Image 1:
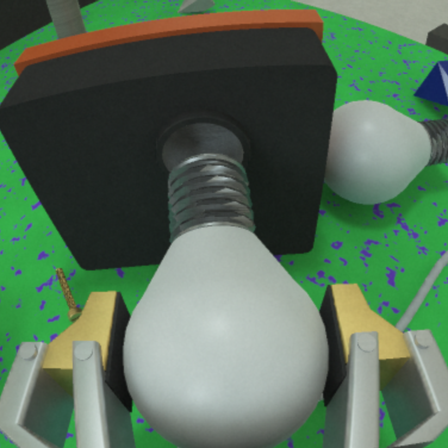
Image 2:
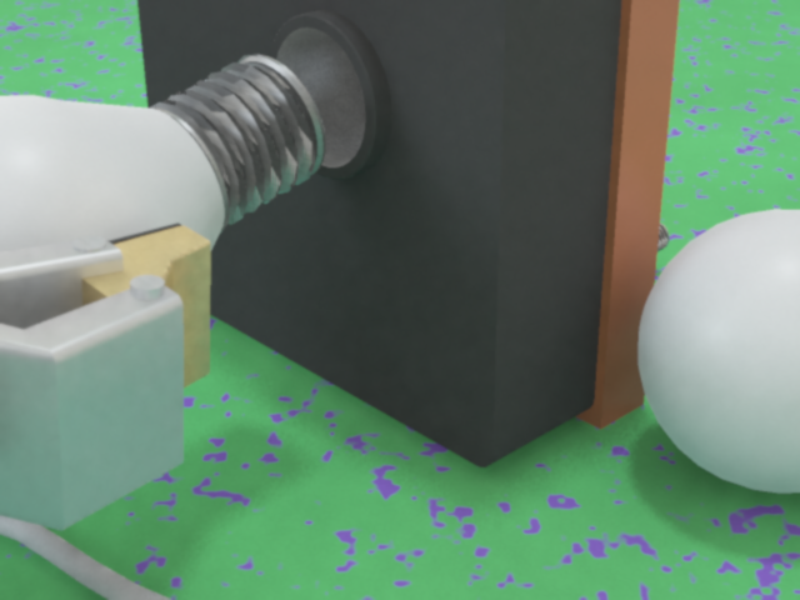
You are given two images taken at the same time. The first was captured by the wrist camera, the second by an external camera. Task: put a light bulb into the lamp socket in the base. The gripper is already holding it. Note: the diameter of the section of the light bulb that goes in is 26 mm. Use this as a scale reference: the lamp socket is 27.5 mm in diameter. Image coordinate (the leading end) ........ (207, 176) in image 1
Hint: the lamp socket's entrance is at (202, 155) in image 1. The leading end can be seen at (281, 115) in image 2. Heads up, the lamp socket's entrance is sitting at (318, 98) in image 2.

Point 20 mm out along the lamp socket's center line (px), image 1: (202, 197)
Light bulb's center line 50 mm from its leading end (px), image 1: (222, 327)
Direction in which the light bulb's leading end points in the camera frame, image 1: [-0.11, -0.93, 0.36]
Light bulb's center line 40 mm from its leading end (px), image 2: (112, 211)
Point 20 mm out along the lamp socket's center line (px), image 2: (235, 122)
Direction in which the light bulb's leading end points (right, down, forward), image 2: [0.68, -0.49, 0.55]
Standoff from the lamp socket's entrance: 10 mm
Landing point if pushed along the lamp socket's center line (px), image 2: (323, 103)
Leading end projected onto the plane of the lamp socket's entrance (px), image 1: (206, 156)
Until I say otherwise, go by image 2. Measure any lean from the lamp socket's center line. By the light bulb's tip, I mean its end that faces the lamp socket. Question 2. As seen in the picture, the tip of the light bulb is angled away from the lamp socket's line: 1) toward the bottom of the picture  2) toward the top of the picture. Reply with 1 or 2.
2
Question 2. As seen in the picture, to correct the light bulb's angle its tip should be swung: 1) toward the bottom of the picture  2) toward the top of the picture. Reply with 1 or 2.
1
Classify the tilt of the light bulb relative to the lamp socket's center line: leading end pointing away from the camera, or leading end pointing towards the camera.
Towards
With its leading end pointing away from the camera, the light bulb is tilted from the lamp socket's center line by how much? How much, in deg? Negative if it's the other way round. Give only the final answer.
-1.5
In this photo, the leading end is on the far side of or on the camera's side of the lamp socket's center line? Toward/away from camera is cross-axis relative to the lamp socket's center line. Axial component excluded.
Camera's side
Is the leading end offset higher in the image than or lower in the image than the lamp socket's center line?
Lower
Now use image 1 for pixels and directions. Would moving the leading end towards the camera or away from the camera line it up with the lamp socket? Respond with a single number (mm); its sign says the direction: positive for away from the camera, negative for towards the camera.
0
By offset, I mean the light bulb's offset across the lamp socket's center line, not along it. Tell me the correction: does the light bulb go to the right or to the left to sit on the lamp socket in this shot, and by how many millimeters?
To the left, 1 millimeter
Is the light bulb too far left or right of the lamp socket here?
right
